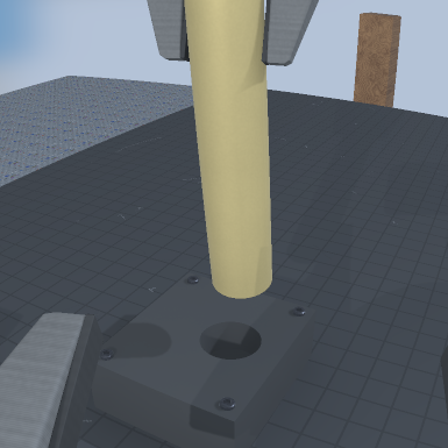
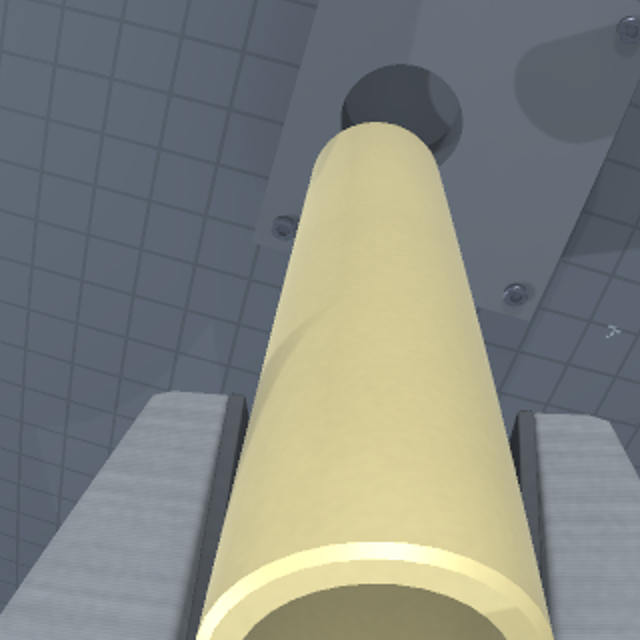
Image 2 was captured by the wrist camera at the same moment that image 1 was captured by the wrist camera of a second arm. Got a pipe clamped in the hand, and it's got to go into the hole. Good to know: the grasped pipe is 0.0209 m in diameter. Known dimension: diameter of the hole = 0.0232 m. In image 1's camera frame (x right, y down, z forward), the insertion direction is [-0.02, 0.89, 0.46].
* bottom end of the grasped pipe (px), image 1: (242, 278)
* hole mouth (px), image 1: (230, 339)
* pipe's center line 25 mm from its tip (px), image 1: (238, 218)
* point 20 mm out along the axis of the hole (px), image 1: (231, 295)
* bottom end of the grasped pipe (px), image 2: (375, 185)
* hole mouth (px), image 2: (401, 122)
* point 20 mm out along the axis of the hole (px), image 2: (400, 165)
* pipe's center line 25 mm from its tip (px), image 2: (376, 235)
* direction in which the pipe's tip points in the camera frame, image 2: [0.04, -0.35, 0.94]
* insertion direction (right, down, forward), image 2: [0.08, -0.50, 0.86]
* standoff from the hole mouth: 27.3 mm
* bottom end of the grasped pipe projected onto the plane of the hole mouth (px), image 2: (381, 124)
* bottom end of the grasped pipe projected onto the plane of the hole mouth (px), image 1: (240, 340)
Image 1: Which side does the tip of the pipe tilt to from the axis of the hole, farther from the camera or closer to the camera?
farther
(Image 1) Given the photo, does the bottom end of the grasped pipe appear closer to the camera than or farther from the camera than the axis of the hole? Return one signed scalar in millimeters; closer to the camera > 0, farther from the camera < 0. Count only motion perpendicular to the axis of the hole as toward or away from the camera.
0.3
